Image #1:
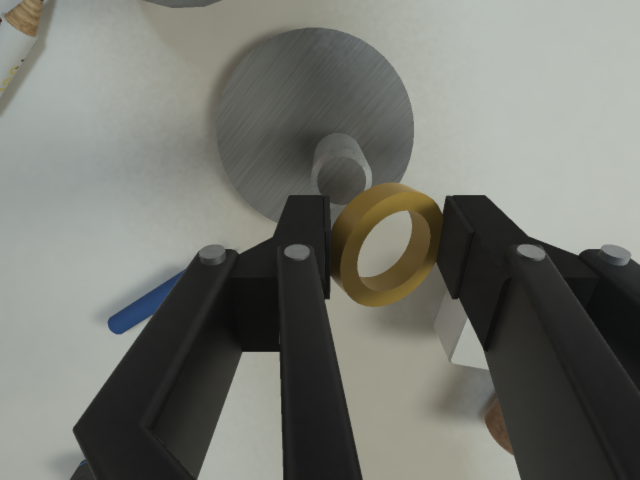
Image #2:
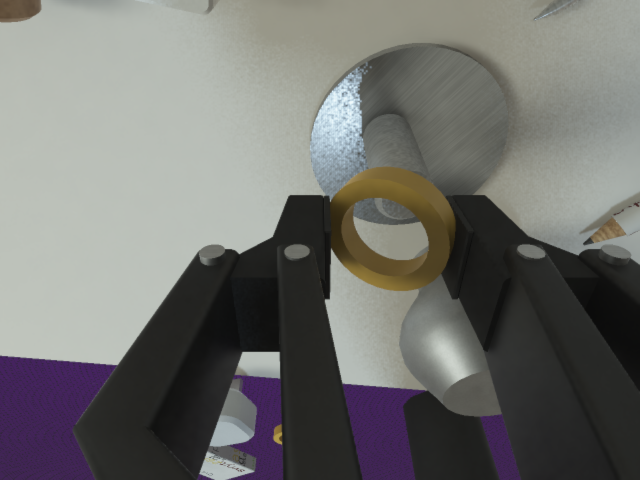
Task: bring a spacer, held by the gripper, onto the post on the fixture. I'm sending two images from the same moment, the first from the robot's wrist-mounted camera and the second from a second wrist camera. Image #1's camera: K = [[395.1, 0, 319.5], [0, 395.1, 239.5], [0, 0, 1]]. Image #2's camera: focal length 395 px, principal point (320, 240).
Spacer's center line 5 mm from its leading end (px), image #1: (389, 248)
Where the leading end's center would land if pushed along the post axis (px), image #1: (368, 212)
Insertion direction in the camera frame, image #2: [-0.01, -0.67, 0.74]
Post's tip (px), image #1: (341, 181)
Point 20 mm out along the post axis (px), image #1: (344, 199)
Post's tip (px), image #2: (405, 199)
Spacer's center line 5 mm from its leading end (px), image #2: (386, 234)

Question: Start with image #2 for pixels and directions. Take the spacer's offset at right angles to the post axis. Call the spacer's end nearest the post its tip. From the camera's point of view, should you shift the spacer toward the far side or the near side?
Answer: The far side

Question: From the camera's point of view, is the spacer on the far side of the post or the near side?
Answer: The near side

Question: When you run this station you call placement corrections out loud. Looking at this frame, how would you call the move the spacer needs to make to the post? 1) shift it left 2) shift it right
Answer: 2

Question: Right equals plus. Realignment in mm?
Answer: 5.1 mm
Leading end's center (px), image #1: (378, 240)

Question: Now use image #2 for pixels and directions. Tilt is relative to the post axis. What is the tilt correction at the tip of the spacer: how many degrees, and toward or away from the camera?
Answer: 16° toward the camera

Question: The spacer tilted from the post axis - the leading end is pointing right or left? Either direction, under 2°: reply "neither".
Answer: Right

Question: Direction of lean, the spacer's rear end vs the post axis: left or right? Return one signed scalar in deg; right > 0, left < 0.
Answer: -25
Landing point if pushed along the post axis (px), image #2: (380, 173)
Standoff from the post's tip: 23.4 mm
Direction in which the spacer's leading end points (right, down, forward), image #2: [0.46, -0.52, 0.72]
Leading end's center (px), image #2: (392, 224)
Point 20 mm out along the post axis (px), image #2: (418, 243)

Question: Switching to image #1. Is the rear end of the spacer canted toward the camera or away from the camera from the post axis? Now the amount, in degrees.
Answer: Away, 14°

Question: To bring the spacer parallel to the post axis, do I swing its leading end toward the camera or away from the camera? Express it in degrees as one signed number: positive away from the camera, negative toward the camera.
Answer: 14

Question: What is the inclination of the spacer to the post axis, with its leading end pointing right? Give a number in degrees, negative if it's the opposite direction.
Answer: -26

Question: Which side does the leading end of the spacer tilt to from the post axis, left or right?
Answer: Left
